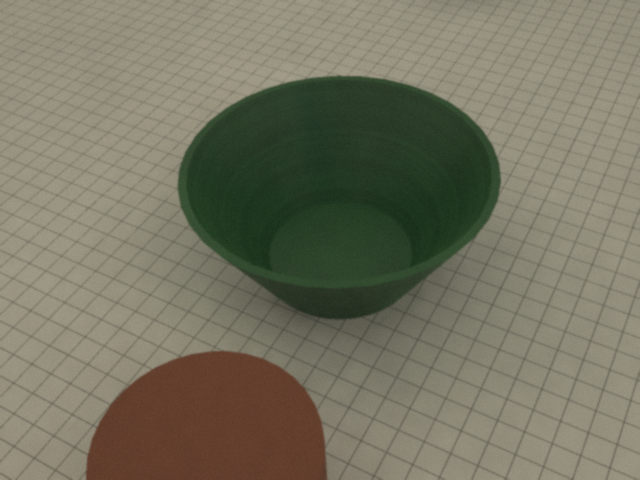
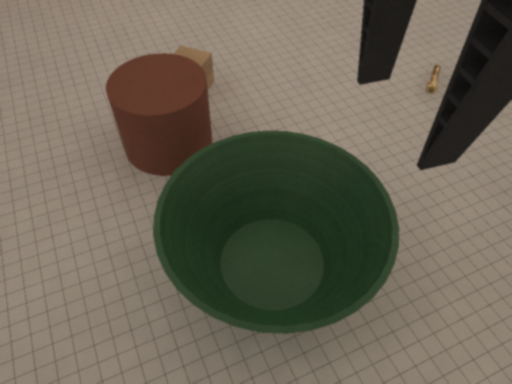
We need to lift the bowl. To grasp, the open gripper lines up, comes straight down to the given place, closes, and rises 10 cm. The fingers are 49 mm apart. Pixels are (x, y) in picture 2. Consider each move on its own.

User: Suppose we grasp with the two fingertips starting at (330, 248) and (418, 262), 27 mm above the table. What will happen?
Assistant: It swings in the fingers, since they grip too far from its center of mass.

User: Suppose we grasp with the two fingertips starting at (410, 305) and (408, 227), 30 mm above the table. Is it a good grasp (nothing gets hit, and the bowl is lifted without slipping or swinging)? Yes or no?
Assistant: No
